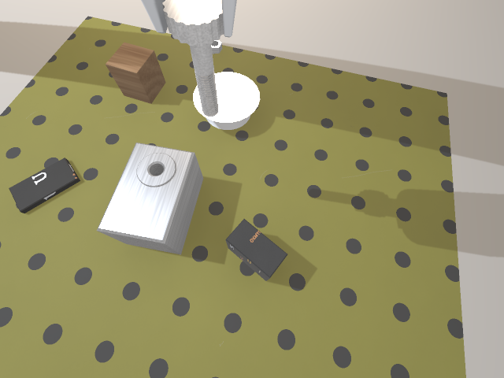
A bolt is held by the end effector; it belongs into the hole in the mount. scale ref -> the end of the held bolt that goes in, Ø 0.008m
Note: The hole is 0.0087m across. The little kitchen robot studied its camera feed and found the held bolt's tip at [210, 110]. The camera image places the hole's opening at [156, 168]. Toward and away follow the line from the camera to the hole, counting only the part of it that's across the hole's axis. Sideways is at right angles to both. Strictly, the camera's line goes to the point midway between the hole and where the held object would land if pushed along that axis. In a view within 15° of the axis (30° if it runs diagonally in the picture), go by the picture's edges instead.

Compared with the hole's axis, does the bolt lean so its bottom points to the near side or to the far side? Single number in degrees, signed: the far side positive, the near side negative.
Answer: 2
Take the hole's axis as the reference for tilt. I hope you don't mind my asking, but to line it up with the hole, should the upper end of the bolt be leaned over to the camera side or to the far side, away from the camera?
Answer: Far side
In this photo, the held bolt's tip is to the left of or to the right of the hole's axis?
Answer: right
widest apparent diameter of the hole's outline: 15 px
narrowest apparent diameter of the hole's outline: 12 px
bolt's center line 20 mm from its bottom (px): [205, 78]
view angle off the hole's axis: 34 degrees
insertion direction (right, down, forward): [-0.03, 0.40, 0.91]
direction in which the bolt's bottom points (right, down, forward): [-0.05, 0.38, 0.93]
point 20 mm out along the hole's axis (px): [144, 151]
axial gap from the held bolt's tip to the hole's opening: 40.8 mm
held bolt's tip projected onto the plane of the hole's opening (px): [218, 154]
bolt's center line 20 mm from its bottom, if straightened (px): [204, 77]
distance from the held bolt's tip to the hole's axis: 39.8 mm
